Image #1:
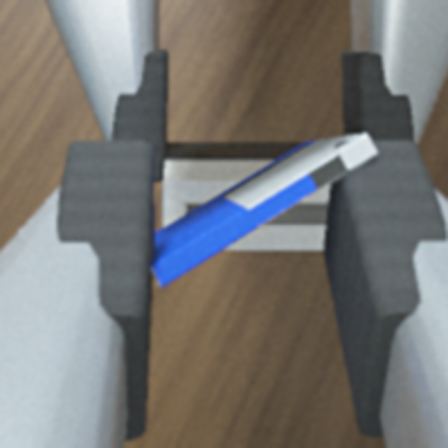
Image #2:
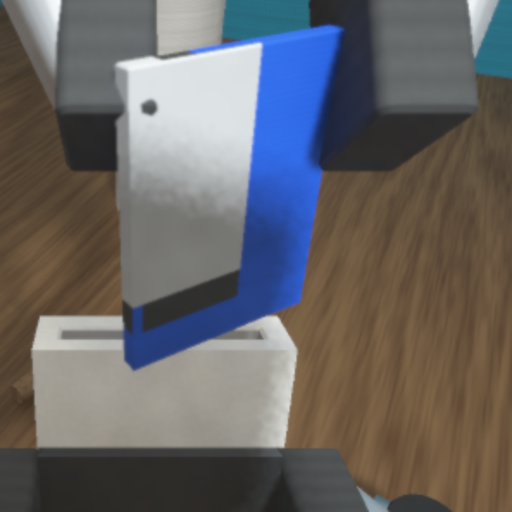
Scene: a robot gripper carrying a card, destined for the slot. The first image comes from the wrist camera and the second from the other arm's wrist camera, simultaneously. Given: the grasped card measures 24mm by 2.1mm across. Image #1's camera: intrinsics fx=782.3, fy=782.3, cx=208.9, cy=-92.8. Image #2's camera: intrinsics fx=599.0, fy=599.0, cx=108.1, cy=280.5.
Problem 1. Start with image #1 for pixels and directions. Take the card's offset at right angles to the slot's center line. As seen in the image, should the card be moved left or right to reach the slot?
Right
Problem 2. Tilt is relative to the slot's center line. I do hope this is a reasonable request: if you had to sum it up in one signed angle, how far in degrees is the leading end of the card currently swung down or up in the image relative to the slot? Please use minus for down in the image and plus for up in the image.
-11°
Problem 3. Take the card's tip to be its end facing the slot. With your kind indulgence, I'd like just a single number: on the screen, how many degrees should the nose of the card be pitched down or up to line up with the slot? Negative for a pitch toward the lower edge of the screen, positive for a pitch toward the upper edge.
+11°
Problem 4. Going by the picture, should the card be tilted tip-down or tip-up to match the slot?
tip-up
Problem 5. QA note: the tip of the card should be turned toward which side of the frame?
Right
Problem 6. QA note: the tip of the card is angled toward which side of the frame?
Left
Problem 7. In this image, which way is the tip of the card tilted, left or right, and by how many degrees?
Left, 2 degrees
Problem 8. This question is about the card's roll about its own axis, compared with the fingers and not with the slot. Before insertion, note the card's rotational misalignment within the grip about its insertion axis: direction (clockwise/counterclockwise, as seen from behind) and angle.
Counterclockwise, 29°
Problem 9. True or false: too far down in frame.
False
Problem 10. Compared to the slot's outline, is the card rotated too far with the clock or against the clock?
against
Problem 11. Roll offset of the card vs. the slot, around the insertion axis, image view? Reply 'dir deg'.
ccw 29
